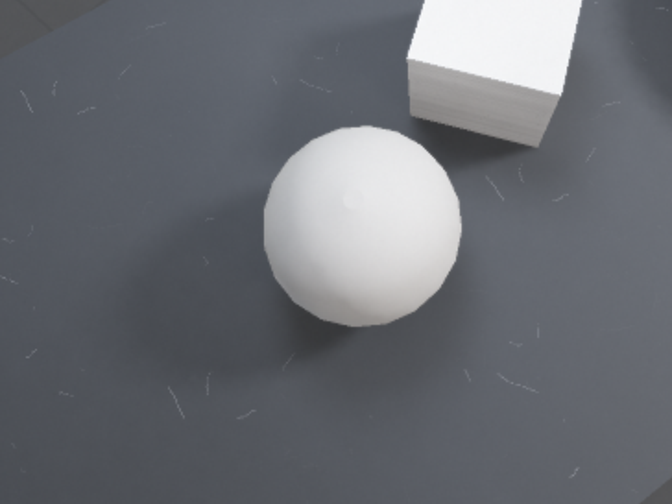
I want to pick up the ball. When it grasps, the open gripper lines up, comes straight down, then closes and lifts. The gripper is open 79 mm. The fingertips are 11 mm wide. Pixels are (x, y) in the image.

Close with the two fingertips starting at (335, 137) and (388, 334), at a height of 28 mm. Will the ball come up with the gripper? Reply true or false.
true
